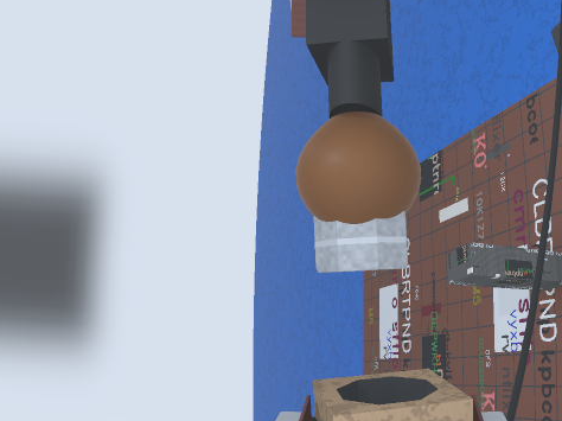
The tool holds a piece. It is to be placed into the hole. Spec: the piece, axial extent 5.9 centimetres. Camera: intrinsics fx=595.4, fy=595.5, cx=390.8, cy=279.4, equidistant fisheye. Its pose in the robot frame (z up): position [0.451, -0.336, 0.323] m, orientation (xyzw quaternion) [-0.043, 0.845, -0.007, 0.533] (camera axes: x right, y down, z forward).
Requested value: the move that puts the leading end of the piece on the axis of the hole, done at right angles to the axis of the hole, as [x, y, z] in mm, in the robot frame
[-2.9, -0.3, -2.2]
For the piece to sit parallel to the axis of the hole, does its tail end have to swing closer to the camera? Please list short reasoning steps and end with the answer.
Leading end at (363, 270)
30 mm back along its center line: (355, 102)
If it were straight, that would be at (356, 99)
The difference has a component of 2.8 px farther from the camera
At about 1.17 px/mm, that's 2.8 / 1.17 = 2.4 mm
Its tail end leans asin(2.4 / 30) = 5° that way, so its leading end points closer to the camera
Answer: yes
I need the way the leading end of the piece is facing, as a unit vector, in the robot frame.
[-0.08, 0.99, -0.11]
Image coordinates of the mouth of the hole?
(386, 389)
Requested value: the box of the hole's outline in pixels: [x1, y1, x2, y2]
[337, 376, 436, 404]
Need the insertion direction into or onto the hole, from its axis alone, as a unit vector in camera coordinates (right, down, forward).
[0.04, 0.99, 0.09]
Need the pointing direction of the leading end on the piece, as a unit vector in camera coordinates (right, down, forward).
[0.05, 1.00, 0.01]
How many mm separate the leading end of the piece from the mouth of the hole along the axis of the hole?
21.0 mm
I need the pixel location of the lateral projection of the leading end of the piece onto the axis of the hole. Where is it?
(381, 270)
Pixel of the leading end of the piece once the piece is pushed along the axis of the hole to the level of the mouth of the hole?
(368, 387)
